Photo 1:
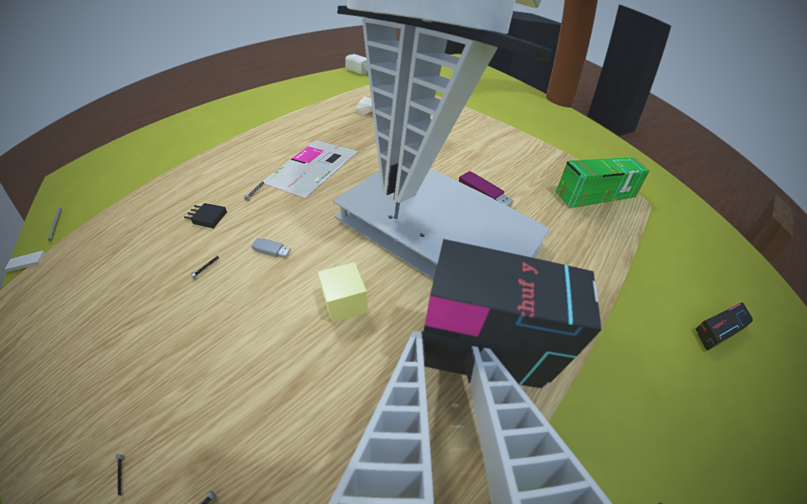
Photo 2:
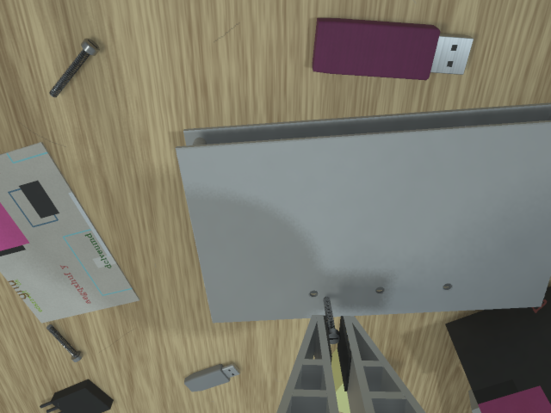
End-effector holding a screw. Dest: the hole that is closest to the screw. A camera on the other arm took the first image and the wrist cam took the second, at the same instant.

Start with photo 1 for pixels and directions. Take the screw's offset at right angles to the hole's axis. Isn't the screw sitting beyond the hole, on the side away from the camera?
No
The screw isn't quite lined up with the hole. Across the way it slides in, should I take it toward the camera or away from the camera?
away
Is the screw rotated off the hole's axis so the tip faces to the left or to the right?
left
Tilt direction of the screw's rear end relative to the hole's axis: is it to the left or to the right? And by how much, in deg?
right, 6°
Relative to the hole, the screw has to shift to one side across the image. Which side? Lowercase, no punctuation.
left
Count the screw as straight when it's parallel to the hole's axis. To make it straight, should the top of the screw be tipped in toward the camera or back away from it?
It should be tipped 6 degrees in toward the camera.
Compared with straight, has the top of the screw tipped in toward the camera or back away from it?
It has tipped 6 degrees back away from the camera.
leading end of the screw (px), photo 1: (395,218)
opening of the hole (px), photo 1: (390,216)
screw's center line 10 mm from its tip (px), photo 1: (397,206)
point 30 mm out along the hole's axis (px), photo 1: (391,182)
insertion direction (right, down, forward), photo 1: [-0.04, 0.67, 0.74]
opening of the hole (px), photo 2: (313,294)
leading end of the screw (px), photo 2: (326,299)
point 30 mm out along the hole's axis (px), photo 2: (318,350)
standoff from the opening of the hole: 0.0022 m
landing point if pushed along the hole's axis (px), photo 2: (326,295)
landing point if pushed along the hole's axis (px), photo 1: (395,220)
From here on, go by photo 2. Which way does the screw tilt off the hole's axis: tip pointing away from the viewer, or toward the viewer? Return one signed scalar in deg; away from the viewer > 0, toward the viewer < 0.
+8
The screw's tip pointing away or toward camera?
away
